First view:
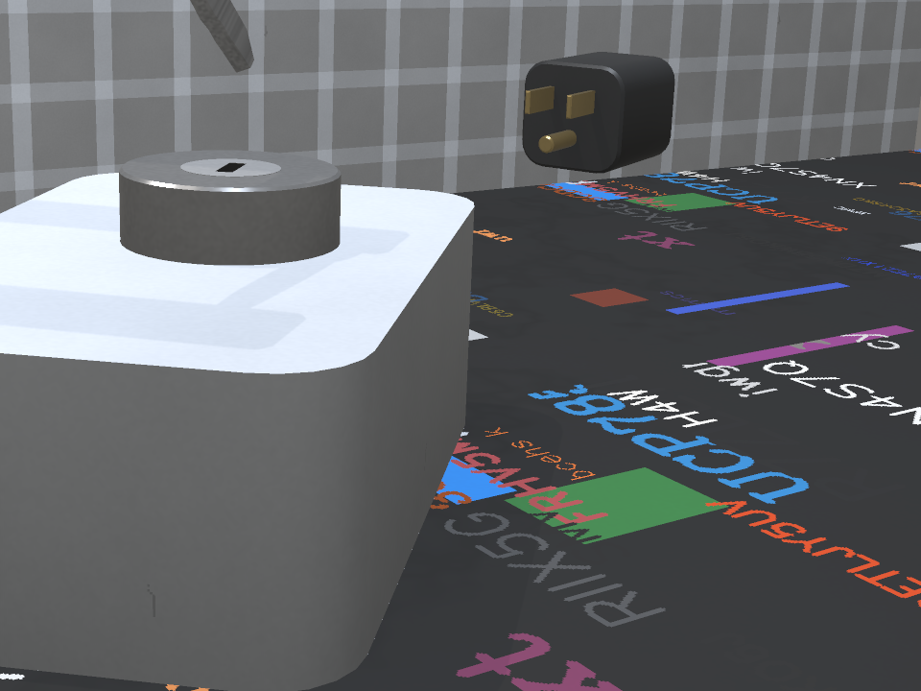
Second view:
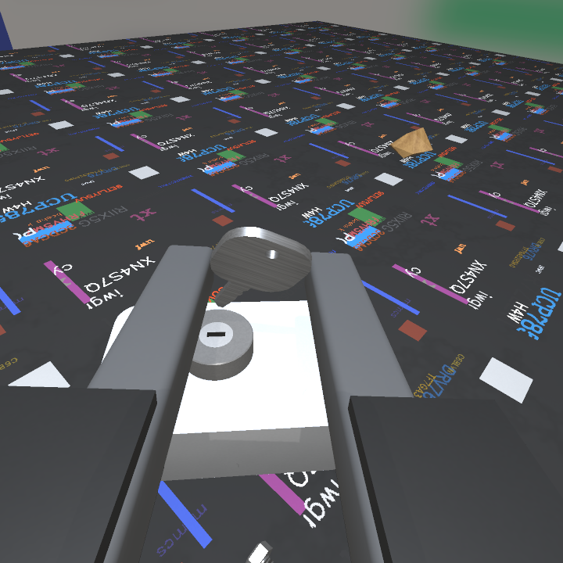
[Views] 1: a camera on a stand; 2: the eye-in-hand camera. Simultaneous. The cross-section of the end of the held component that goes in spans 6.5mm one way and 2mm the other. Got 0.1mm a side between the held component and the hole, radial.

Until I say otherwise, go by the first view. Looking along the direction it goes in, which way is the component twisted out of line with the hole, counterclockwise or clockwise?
It's twisted 4.3° clockwise out of line.

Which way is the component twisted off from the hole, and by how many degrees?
Clockwise, 4.3°

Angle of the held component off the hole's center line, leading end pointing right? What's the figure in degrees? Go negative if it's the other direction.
27.9

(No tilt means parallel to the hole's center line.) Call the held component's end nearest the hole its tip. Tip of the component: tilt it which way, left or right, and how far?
27.9° to the left

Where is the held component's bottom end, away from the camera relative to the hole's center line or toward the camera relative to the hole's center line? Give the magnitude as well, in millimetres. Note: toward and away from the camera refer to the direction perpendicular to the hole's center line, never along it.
Toward, 3 mm

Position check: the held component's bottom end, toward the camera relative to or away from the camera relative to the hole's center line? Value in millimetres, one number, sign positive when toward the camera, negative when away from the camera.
3

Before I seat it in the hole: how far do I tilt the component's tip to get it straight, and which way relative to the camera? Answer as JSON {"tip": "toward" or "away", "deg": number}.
{"tip": "toward", "deg": 17.8}

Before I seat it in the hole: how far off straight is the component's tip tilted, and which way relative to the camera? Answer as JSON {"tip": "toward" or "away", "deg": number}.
{"tip": "away", "deg": 17.8}
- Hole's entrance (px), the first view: (231, 167)
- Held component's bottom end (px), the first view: (245, 66)
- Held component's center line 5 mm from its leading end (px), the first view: (225, 31)
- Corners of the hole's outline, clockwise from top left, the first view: (214, 171), (229, 162), (246, 163), (232, 172)
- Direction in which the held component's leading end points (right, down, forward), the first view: [0.39, 0.73, 0.56]
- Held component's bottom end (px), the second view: (220, 304)
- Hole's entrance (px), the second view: (216, 334)
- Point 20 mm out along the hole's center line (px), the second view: (212, 294)
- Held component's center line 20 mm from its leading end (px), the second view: (242, 281)
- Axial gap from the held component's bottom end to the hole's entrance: 13 mm
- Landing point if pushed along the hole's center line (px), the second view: (222, 329)
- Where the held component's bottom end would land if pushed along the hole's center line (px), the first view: (245, 171)

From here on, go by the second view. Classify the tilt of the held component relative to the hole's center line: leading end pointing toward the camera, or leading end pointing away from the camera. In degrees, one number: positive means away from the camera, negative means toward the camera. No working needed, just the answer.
25.9

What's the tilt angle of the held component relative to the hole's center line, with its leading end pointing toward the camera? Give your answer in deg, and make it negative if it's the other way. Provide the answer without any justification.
-25.9
